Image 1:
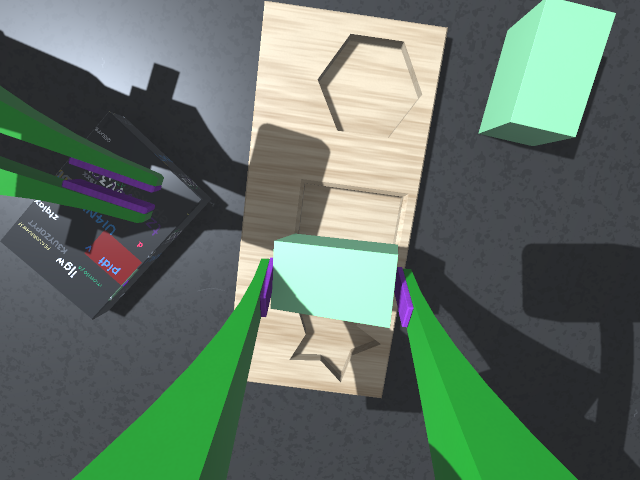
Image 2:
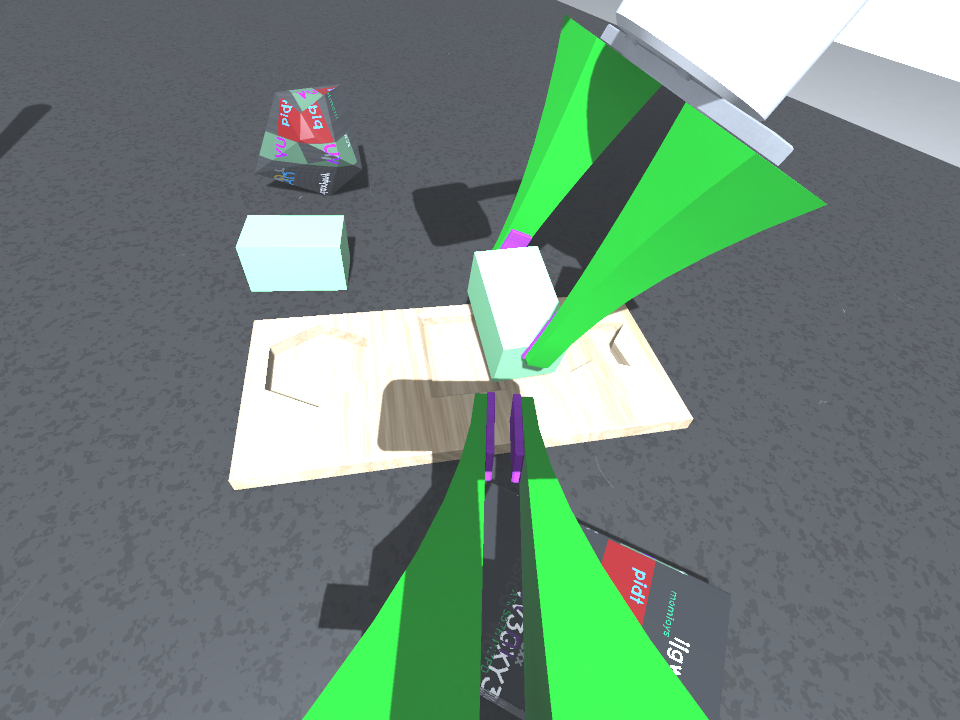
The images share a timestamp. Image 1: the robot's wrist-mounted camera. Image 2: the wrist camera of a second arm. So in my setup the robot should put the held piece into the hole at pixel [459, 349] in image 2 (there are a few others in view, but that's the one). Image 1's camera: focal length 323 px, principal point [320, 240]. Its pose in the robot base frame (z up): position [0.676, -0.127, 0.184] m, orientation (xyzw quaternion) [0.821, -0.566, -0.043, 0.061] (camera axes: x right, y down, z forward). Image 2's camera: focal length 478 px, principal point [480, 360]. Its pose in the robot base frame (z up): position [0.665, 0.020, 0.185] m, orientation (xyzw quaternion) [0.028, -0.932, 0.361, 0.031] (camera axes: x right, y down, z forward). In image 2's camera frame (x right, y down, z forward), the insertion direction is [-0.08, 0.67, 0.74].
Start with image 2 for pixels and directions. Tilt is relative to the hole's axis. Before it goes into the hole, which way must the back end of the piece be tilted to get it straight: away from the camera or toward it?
The back end must be tilted 13° away from the camera.
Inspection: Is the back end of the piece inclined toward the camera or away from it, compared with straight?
The back end is inclined 13° toward the camera.
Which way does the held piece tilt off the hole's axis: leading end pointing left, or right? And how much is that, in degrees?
4° left
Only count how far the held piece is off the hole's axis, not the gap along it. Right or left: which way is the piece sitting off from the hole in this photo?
right
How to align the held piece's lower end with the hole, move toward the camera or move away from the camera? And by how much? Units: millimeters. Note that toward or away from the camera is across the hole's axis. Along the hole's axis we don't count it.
5.6 mm toward
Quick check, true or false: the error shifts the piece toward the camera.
False
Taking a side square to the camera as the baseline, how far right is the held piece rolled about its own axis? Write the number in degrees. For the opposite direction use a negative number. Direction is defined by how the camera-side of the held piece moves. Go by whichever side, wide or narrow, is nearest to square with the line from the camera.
31
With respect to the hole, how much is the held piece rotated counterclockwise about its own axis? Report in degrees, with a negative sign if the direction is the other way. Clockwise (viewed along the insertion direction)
3
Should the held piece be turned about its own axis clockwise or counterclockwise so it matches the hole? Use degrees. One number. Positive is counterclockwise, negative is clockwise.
-3
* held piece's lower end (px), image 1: [342, 268]
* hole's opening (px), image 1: [350, 219]
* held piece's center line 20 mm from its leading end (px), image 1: [335, 277]
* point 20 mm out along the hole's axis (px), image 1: [353, 223]
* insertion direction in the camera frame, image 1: [0.00, -0.15, 0.99]
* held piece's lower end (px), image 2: [509, 330]
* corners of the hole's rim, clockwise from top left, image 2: [421, 315], [479, 311], [501, 386], [435, 394]
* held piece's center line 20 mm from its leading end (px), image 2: [517, 307]
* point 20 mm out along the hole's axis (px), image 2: [460, 320]
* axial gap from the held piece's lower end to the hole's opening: 11.9 mm
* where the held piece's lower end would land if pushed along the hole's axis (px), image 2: [506, 347]
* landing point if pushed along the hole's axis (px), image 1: [340, 263]
